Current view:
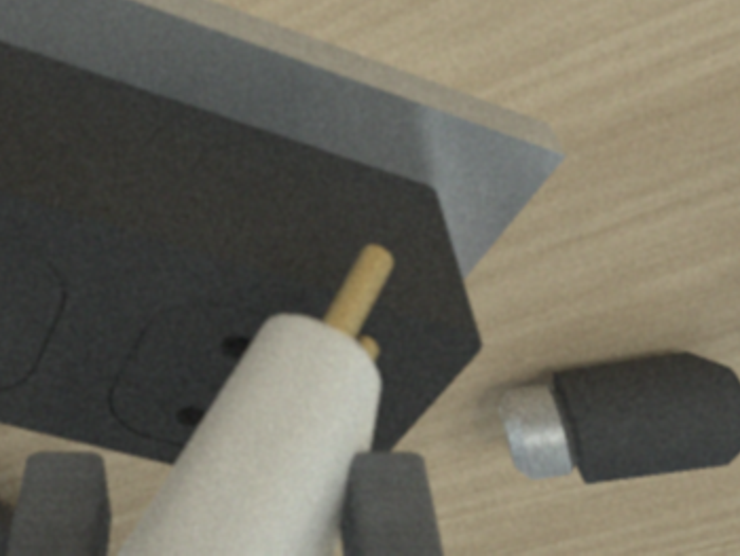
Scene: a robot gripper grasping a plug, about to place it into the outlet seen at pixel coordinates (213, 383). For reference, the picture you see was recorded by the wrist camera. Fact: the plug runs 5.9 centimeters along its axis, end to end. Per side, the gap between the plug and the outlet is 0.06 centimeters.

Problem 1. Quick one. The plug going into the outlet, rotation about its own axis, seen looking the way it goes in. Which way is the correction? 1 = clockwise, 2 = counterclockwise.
1
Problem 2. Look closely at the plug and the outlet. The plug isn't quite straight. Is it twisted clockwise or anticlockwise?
anticlockwise
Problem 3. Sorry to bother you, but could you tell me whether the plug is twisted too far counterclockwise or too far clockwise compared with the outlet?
Counterclockwise
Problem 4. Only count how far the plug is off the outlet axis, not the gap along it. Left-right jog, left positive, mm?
24.5 mm
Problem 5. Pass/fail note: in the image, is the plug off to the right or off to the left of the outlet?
Off to the right
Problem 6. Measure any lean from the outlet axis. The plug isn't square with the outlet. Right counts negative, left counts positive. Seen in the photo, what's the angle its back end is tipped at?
29°
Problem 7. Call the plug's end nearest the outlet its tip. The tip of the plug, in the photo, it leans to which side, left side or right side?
right
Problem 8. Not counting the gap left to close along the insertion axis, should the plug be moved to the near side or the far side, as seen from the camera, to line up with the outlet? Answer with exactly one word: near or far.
far
